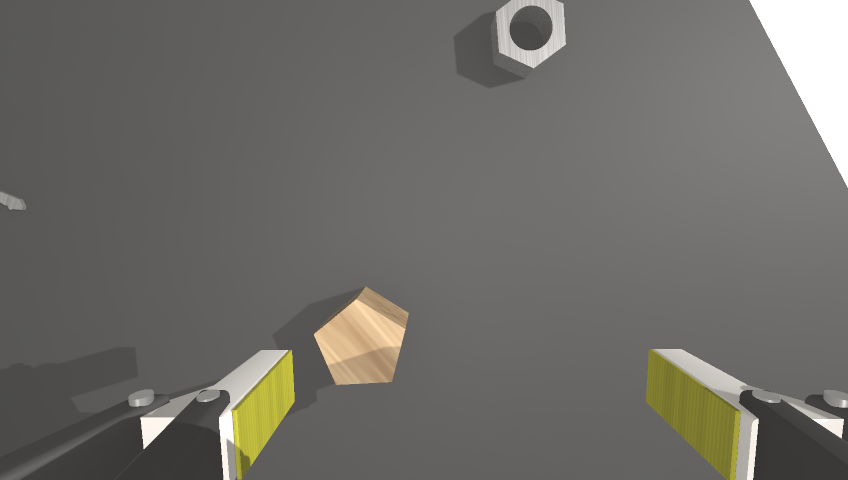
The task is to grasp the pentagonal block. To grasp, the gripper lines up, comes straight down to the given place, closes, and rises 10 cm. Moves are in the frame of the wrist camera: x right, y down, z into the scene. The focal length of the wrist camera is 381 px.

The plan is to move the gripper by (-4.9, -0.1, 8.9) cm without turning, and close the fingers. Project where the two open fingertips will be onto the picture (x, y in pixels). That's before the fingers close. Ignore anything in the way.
(258, 314) and (456, 313)

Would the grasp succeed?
Yes.

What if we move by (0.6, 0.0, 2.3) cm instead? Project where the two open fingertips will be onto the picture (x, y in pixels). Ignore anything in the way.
(331, 353) and (626, 353)

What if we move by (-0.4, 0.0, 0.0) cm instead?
(279, 375) and (632, 375)

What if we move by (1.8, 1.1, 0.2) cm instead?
(352, 410) and (702, 411)

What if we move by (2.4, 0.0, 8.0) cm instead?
(393, 320) and (602, 319)
